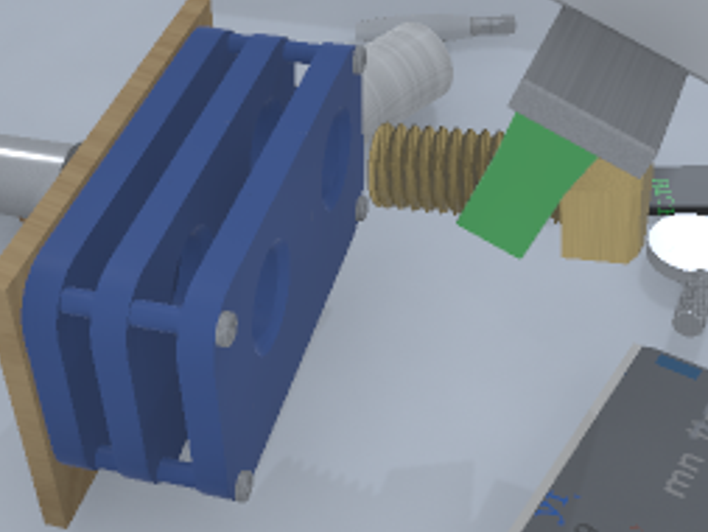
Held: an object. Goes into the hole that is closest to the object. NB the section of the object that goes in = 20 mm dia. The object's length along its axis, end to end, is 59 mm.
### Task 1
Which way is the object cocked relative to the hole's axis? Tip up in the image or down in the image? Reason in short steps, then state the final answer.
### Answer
Tip at x=379, y=164
50 mm back along its center line: x=602, y=182
If it were straight, that would be at x=601, y=197
The difference has a component of 14.7 px up in the image
At about 4.63 px/mm, that's 14.7 / 4.63 = 3.2 mm
Its tail end leans asin(3.2 / 50) = 4° that way, so its tip points down in the image
Answer: Down
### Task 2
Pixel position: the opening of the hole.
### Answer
x=336, y=158
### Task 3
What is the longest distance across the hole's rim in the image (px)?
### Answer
89 px
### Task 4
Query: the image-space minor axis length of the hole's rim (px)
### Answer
21 px
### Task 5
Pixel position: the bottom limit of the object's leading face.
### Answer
x=375, y=204
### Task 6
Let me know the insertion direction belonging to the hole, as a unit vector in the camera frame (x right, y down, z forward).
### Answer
[-0.96, -0.16, 0.23]
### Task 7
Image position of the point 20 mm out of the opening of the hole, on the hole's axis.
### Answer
x=422, y=171
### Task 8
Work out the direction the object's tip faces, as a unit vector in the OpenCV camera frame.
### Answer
[-0.95, -0.10, 0.30]
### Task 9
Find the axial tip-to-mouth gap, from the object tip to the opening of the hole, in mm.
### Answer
10.0 mm
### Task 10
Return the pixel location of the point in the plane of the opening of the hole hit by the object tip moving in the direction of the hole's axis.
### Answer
x=336, y=158
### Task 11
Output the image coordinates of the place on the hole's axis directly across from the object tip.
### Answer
x=379, y=165
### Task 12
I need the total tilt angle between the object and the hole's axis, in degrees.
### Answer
5°
